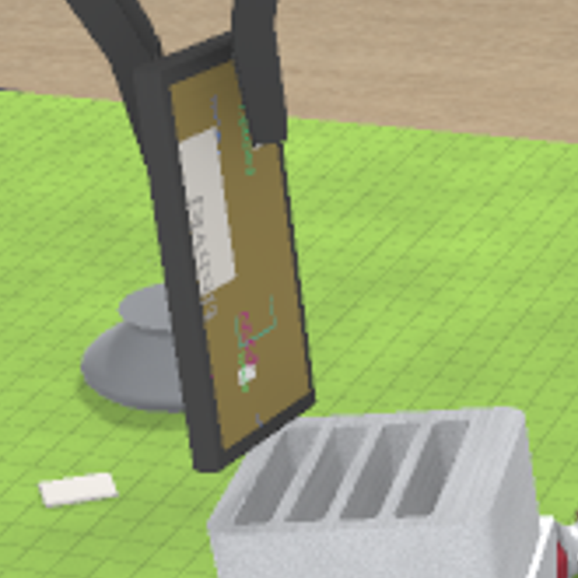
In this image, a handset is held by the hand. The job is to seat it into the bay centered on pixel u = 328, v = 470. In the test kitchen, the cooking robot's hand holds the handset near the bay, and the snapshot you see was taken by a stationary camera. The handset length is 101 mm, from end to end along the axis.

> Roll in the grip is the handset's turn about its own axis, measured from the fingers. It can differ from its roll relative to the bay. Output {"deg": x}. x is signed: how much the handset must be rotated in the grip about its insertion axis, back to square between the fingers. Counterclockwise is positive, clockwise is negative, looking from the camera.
{"deg": 26}
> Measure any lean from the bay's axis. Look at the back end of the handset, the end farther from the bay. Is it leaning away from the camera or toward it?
Away
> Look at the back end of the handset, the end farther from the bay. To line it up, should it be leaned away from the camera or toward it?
Toward it
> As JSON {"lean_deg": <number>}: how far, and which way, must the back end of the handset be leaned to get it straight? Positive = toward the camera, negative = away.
{"lean_deg": 5}
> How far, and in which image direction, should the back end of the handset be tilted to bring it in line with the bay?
3° to the left
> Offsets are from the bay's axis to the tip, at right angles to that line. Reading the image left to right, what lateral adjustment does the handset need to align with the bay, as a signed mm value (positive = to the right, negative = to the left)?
+16.6 mm
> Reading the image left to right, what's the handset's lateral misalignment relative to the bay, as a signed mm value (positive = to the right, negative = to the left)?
-16.6 mm
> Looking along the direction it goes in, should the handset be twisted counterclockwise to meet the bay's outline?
Yes.
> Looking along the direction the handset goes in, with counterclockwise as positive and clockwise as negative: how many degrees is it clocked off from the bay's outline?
-13°
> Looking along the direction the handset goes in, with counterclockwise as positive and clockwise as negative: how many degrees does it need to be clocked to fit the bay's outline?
13°
